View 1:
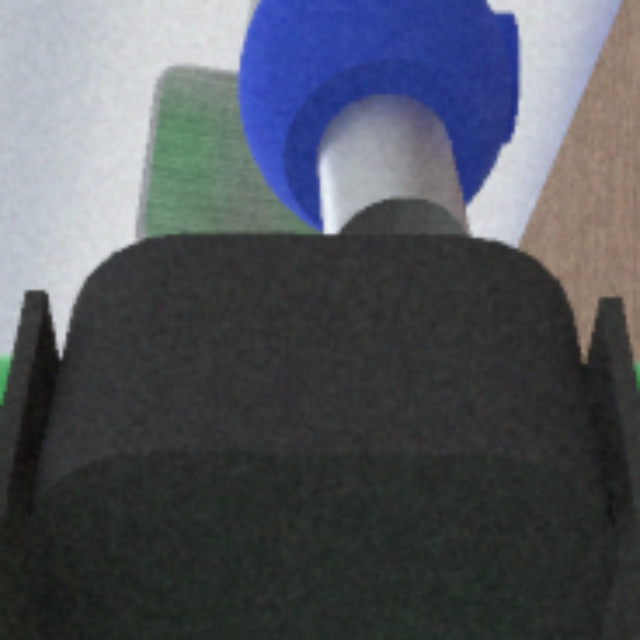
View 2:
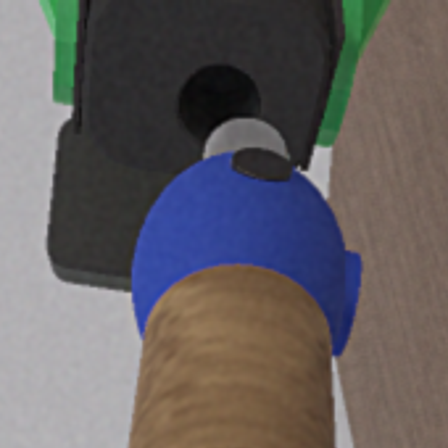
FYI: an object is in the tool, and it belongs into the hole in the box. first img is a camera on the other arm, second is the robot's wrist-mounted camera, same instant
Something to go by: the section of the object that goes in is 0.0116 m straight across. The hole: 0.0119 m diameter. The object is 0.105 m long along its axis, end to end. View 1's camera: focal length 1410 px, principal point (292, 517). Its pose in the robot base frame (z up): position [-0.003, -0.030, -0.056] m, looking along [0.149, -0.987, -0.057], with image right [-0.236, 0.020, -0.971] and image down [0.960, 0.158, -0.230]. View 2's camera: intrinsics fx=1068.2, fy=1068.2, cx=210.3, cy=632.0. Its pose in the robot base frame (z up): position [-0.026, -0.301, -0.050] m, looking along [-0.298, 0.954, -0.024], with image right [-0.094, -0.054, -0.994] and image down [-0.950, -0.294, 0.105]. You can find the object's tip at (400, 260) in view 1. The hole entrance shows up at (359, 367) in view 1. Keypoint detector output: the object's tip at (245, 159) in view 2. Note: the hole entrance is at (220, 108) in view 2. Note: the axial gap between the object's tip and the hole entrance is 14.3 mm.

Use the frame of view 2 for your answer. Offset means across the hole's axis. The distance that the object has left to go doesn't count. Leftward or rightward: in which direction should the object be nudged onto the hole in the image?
Leftward
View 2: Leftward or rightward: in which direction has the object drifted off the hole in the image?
Rightward
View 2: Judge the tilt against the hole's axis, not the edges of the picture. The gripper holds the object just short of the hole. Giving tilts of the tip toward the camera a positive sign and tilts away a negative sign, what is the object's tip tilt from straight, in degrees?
-4°
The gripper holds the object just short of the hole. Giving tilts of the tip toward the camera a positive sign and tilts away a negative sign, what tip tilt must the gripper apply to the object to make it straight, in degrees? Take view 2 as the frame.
+4°
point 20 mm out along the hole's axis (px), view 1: (356, 210)
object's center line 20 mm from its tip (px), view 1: (381, 139)
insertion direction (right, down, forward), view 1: [-0.02, 0.71, -0.71]
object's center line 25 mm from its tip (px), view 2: (241, 256)
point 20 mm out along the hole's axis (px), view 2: (220, 183)
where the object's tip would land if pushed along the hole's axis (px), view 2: (243, 106)
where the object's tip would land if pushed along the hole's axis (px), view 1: (406, 377)
